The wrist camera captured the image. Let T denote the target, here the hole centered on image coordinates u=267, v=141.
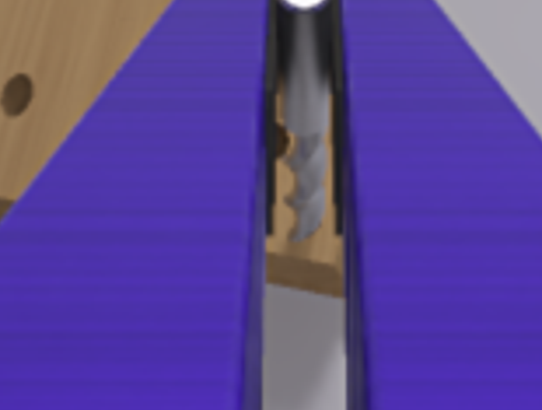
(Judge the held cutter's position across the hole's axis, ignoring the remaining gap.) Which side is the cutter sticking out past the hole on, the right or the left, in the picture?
right

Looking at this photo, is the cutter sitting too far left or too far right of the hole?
It's sitting too far right.

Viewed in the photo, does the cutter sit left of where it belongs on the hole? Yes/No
No

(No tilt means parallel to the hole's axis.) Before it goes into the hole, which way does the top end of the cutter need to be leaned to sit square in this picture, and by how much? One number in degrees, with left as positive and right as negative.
9°

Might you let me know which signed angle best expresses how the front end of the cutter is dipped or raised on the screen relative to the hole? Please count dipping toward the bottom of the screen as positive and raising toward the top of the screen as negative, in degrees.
+6°

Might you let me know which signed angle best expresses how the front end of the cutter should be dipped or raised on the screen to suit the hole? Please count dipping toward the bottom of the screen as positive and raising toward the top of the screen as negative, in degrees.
-6°

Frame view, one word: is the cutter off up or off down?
down
